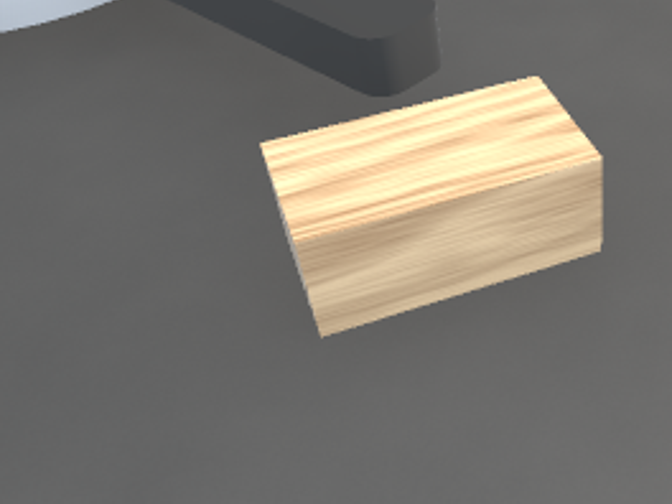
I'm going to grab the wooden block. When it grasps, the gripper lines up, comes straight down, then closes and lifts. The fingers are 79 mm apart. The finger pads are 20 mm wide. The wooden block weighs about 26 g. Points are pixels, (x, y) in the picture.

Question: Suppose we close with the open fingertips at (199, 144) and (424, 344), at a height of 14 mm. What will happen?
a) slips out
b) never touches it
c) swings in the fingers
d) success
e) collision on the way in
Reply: d
